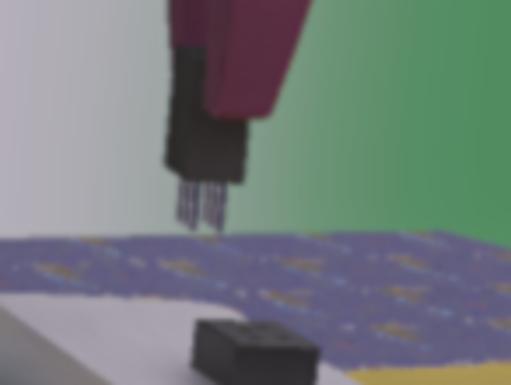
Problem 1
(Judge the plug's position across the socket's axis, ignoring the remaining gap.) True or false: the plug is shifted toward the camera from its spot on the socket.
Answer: False
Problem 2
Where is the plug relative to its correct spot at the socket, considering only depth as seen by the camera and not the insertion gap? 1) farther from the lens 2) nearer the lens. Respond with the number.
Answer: 1
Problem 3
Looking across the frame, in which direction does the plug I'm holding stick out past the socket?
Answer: To the left.
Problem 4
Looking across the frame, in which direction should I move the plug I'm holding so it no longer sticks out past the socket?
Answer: To the right.
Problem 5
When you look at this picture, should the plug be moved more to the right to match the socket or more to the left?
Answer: right
